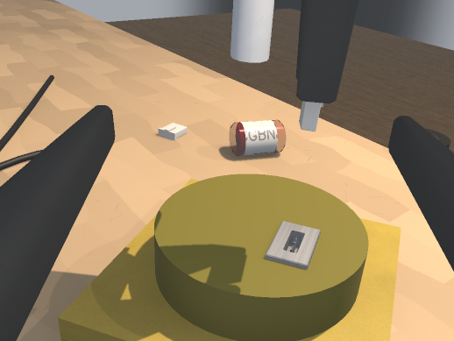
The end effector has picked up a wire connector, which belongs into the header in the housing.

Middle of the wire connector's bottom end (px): (307, 126)
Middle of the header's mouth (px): (294, 241)
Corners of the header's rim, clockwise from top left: (291, 230), (305, 233), (296, 253), (282, 249)
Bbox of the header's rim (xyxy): [282, 230, 305, 253]
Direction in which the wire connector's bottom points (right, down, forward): [-0.14, 0.94, 0.30]
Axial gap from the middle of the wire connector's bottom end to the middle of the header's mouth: 5.27 cm
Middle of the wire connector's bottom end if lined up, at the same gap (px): (310, 125)
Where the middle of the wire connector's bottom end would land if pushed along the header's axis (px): (290, 242)
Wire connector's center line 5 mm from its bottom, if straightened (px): (308, 113)

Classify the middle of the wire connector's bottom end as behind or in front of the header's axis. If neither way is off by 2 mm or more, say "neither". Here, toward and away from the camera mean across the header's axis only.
neither

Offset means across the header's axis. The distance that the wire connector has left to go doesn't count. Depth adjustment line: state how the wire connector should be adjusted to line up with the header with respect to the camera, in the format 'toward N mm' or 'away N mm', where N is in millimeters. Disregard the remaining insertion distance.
away 1.4 mm

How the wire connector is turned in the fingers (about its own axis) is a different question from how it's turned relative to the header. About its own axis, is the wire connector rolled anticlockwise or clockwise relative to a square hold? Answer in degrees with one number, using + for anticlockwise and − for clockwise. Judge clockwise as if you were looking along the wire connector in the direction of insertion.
0

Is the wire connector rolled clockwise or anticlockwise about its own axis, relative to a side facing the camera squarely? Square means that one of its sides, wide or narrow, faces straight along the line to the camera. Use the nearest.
Anticlockwise

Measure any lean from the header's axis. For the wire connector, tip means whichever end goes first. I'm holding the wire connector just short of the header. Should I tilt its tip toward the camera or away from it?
Away from the camera.

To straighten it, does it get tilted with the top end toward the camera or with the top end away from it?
Top toward

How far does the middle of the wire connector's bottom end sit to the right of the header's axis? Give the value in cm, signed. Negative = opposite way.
-0.13

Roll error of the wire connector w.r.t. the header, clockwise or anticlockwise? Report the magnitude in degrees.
Anticlockwise, 14 deg
